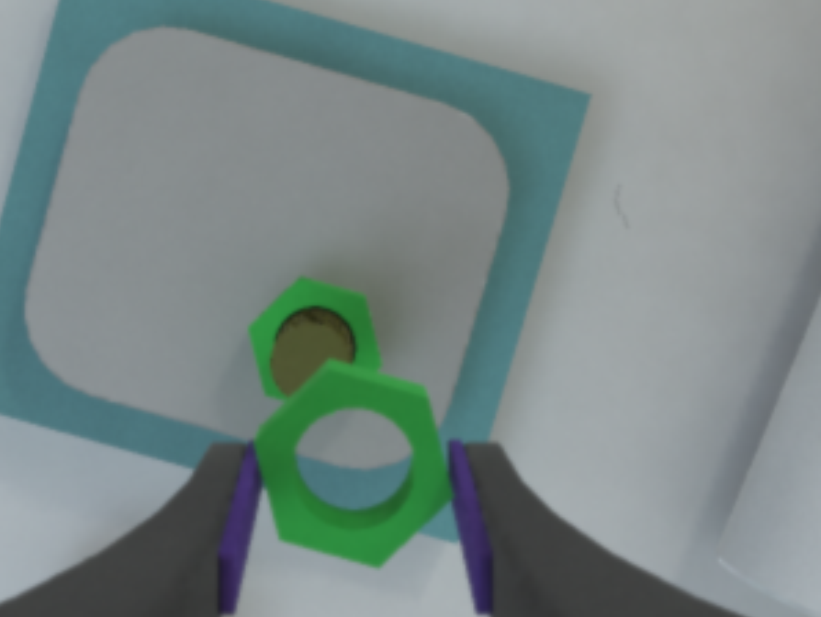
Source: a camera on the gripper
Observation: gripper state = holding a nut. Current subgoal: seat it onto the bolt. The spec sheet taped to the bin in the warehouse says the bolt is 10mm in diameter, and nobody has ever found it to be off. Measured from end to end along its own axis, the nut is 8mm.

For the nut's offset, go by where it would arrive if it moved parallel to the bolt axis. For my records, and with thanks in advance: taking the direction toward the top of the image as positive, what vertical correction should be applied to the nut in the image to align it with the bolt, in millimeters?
+4.3 mm

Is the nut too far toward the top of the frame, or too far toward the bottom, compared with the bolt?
Too far toward the bottom

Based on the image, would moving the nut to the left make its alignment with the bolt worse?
No
